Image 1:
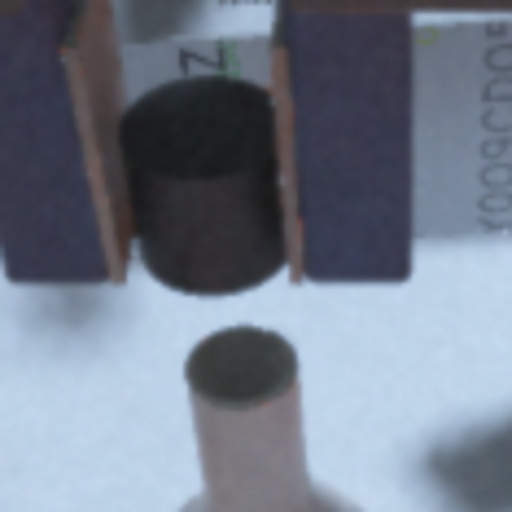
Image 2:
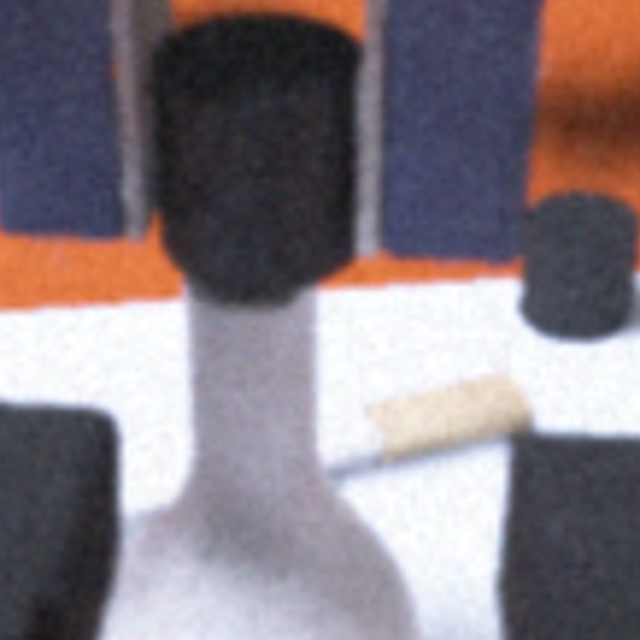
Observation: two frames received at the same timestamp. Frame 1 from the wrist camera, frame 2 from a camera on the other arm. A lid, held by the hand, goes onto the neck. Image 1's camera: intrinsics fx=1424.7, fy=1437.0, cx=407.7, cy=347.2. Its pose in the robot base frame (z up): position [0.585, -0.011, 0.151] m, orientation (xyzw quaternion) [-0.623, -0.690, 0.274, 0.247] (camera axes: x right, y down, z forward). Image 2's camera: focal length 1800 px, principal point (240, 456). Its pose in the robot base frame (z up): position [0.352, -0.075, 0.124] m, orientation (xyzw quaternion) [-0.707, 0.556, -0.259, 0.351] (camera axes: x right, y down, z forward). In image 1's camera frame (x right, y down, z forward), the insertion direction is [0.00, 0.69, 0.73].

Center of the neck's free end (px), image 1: (241, 364)
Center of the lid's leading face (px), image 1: (218, 244)
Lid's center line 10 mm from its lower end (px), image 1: (208, 172)
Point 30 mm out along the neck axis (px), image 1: (213, 144)
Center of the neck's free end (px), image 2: (251, 270)
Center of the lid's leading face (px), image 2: (262, 239)
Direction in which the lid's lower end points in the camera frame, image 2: [0.02, 0.79, 0.62]
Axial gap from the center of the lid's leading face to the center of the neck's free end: 9.0 mm
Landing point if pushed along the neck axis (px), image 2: (264, 331)
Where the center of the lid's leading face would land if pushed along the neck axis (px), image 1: (226, 303)
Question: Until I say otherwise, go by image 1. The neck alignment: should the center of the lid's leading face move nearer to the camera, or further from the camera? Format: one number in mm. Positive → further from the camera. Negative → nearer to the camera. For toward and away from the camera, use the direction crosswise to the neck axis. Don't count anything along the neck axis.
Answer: -9.5
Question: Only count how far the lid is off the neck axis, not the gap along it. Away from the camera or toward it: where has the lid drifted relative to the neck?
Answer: Away from it
